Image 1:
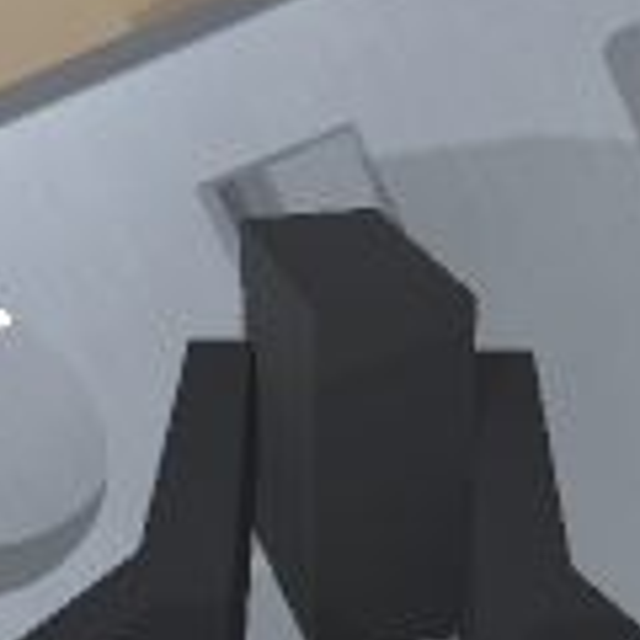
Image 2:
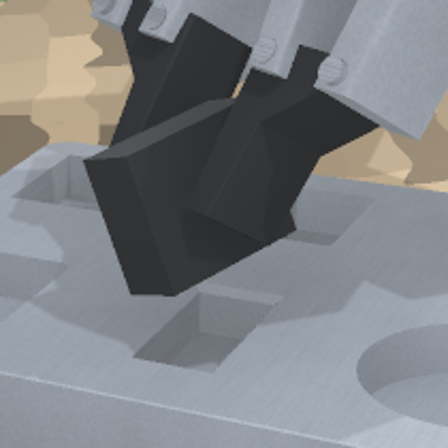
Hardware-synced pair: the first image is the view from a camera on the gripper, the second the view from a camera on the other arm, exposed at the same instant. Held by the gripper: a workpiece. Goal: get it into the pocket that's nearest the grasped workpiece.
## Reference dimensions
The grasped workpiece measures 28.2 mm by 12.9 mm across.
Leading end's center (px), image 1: (309, 358)
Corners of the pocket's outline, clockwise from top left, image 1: (211, 193), (346, 137), (466, 387), (336, 436)
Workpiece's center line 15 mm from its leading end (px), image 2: (186, 181)

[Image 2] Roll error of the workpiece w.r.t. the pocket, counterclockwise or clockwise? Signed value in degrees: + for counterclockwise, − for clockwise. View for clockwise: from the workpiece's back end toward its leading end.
-26

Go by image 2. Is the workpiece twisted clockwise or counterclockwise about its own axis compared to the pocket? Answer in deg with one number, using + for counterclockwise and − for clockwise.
-26

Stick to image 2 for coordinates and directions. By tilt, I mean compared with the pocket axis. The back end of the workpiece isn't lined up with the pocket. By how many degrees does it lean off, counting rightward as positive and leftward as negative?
-18°

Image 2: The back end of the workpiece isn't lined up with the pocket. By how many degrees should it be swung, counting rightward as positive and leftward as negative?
+18°

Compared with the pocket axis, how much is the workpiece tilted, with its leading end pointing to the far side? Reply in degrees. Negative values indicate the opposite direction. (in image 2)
-9

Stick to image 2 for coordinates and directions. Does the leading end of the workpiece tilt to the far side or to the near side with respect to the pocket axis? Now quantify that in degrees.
9° to the near side
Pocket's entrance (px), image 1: (341, 291)
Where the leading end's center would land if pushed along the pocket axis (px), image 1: (315, 295)
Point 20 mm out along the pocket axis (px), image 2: (201, 219)
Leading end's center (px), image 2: (214, 262)
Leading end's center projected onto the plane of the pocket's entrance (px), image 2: (214, 328)
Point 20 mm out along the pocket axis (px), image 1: (334, 397)
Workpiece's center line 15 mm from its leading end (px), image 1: (357, 426)
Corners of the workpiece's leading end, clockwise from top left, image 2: (130, 294), (250, 230), (297, 230), (175, 296)

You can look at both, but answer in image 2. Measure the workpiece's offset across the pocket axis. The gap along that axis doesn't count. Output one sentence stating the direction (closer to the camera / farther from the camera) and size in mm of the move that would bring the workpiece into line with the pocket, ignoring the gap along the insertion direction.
Move it 1.7 mm farther from the camera.

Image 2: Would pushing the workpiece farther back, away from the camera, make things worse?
No
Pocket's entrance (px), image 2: (203, 324)
